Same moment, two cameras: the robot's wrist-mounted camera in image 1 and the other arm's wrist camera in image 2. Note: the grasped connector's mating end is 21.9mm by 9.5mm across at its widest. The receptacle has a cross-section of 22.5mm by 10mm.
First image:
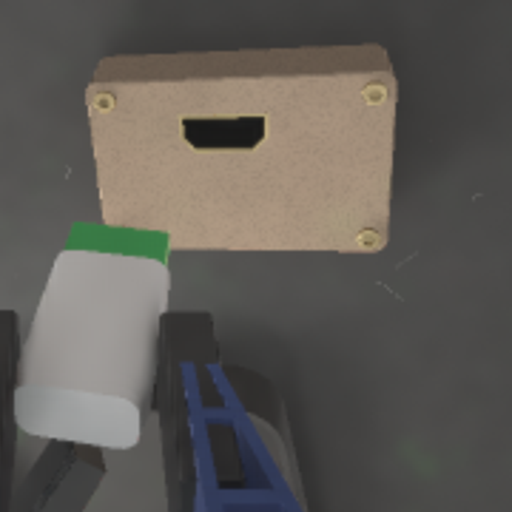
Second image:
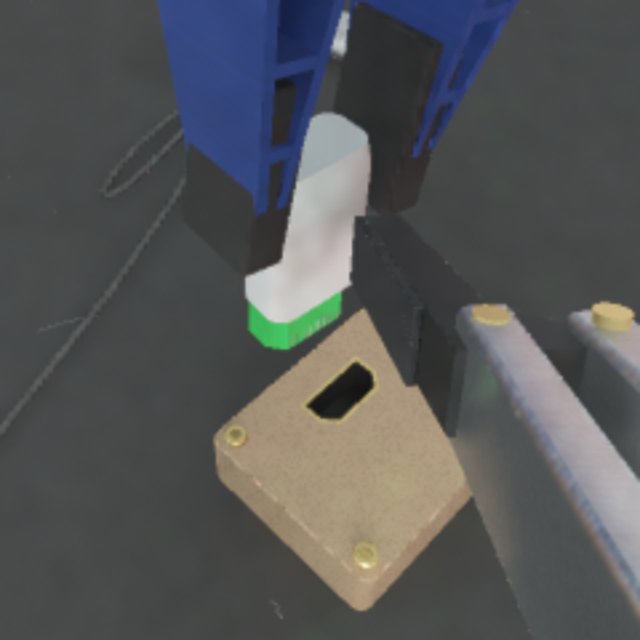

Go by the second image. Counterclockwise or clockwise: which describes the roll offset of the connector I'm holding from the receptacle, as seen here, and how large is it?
Clockwise, 7.2°.
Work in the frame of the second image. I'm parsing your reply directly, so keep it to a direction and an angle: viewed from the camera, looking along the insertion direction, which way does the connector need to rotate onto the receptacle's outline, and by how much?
counterclockwise 7.2°
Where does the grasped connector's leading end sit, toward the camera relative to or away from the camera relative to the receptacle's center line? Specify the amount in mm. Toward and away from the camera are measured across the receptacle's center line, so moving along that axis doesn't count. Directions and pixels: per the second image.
toward, 16.7 mm
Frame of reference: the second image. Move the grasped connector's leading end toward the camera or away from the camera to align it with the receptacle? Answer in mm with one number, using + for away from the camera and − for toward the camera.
16.7
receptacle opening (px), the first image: [223, 133]
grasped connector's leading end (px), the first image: [121, 243]
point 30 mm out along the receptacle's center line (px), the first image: [218, 190]
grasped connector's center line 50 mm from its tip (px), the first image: [77, 409]
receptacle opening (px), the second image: [344, 393]
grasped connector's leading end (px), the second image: [300, 320]
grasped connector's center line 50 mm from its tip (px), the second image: [307, 154]
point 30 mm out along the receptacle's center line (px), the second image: [351, 329]
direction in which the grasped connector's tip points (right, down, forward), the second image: [0.07, 0.69, 0.72]
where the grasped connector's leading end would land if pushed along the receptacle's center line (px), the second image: [294, 438]
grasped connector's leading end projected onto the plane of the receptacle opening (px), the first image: [149, 135]
